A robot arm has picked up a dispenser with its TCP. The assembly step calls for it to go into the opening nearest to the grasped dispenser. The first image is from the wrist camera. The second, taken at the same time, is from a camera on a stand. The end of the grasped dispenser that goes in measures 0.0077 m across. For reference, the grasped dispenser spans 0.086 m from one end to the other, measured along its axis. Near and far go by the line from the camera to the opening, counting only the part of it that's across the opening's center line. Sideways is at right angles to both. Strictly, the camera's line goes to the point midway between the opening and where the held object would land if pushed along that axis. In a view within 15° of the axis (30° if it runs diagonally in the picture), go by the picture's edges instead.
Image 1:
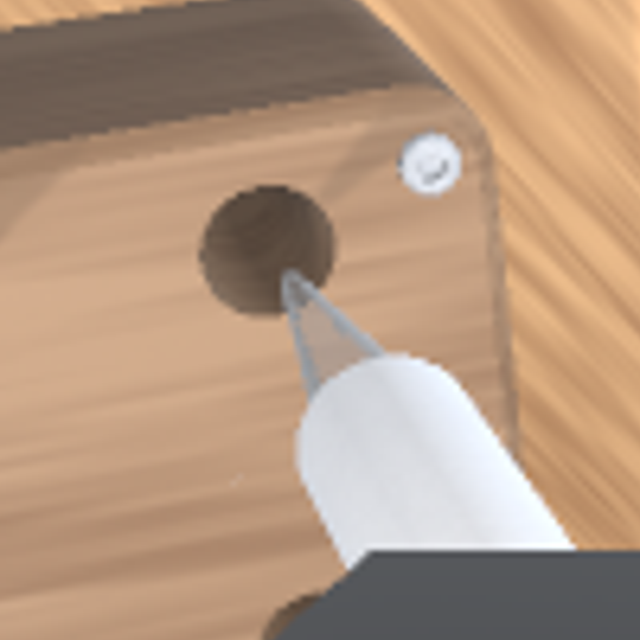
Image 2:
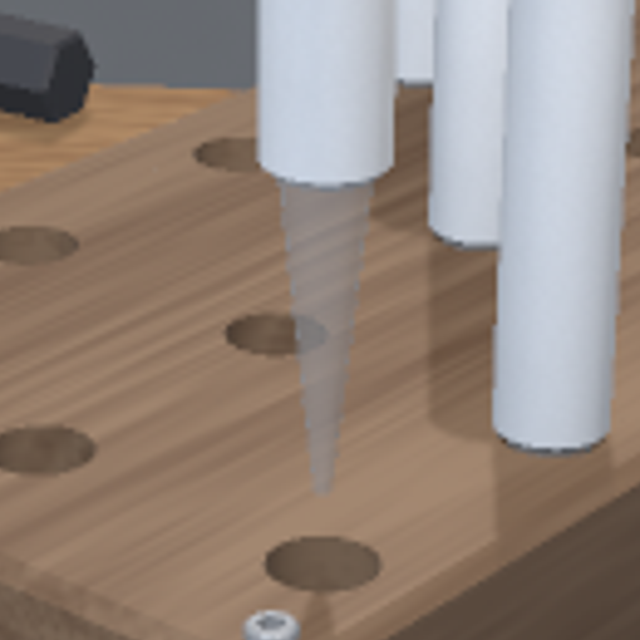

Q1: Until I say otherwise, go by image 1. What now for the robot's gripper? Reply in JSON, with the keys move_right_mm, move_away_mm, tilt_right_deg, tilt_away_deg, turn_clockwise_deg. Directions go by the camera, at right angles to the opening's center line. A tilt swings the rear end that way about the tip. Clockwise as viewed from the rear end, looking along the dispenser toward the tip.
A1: {"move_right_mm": -0.3, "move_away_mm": 0.0, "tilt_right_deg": 0, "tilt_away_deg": 0, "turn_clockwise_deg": 0}
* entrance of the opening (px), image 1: [268, 251]
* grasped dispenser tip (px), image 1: [290, 281]
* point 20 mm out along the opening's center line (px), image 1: [323, 345]
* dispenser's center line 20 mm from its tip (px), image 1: [351, 382]
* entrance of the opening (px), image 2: [323, 563]
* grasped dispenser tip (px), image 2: [322, 490]
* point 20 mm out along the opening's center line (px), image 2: [325, 351]
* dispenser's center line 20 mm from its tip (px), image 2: [324, 272]
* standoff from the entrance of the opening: 7.2 mm
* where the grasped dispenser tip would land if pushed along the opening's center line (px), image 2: [321, 565]
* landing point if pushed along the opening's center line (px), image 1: [272, 250]
